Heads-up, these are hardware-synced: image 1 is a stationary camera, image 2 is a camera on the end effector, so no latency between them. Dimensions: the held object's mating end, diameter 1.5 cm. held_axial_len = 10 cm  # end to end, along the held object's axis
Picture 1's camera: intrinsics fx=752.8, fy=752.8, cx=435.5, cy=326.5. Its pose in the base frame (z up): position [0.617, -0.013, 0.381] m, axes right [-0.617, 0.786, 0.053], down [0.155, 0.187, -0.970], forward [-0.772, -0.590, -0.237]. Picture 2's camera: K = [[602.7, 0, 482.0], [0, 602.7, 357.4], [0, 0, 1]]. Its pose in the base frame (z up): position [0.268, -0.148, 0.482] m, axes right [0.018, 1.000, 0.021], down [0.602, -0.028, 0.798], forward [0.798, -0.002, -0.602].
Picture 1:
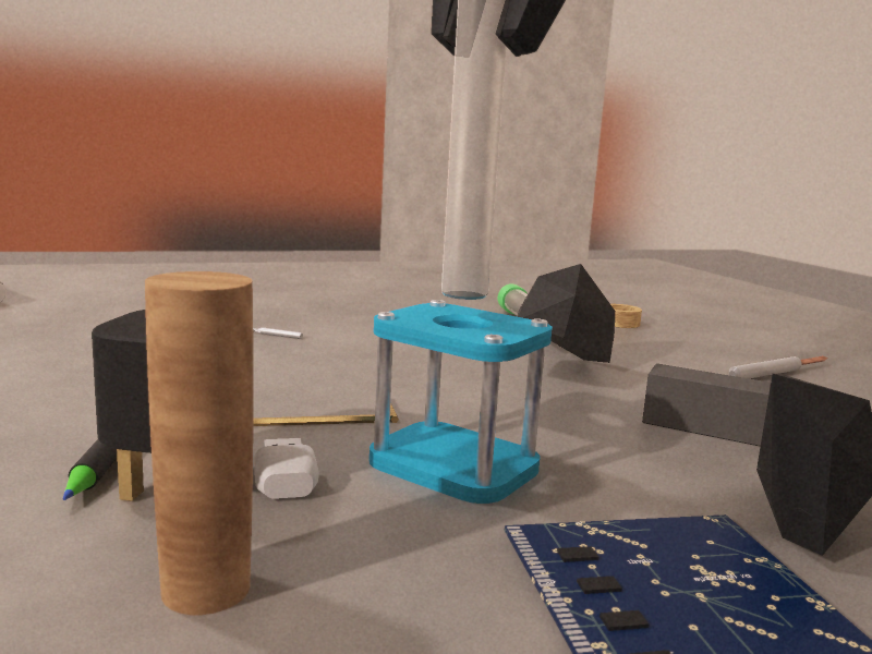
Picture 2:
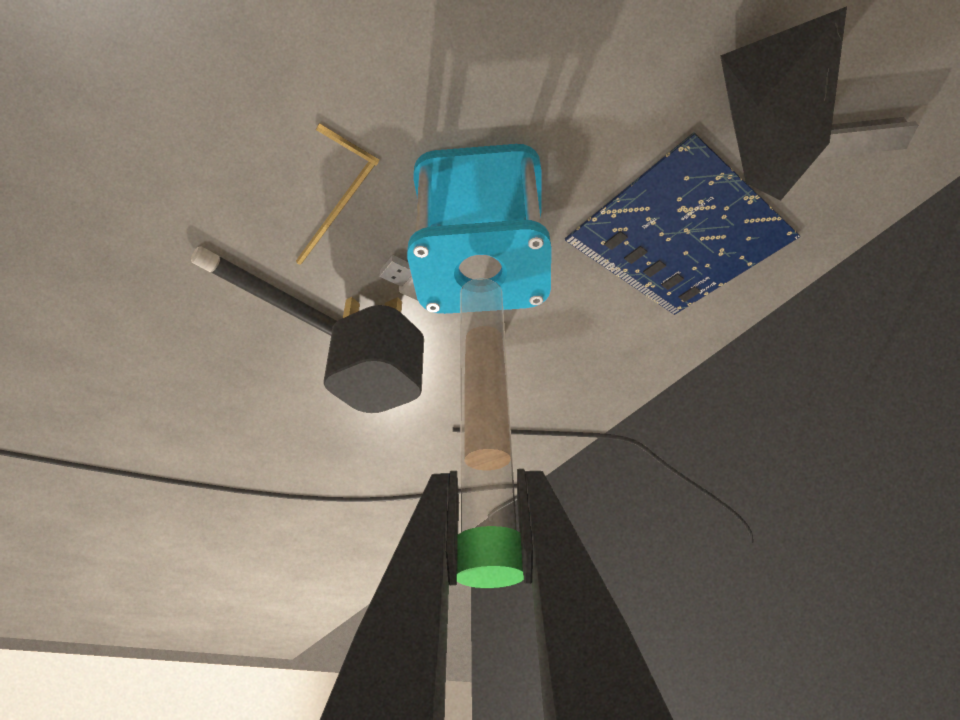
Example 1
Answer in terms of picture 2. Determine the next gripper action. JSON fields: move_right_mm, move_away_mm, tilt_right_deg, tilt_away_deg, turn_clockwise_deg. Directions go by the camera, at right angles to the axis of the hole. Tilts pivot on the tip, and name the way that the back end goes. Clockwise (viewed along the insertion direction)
{"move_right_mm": -0.1, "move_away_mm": 0.0, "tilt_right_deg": 0, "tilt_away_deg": 0, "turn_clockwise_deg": 0}
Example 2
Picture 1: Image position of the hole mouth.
[462, 321]
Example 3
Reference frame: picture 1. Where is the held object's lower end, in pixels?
[464, 295]
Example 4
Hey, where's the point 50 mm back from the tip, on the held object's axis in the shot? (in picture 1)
[475, 133]
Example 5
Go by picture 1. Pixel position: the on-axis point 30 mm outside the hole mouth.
[468, 227]
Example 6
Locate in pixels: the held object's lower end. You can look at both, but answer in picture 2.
[481, 291]
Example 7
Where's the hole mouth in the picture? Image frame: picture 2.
[480, 274]
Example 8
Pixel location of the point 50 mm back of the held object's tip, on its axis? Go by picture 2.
[485, 411]
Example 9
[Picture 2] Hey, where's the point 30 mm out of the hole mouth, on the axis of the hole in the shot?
[482, 338]
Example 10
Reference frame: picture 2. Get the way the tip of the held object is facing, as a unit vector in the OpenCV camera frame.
[-0.02, -0.80, 0.60]
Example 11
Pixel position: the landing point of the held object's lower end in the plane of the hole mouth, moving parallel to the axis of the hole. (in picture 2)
[480, 274]
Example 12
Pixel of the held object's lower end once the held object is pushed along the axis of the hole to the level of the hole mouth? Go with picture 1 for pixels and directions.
[462, 321]
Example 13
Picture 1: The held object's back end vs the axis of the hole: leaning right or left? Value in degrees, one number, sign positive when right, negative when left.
0
